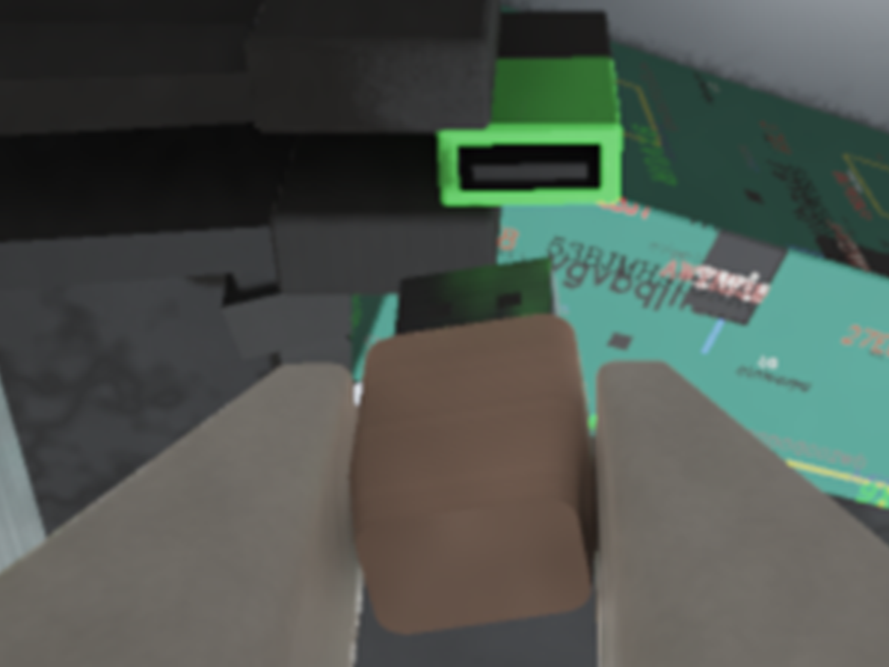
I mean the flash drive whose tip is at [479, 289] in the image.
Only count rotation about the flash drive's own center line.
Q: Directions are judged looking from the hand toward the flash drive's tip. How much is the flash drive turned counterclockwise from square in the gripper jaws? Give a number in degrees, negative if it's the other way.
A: +9

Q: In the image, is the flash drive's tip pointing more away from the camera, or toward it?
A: away
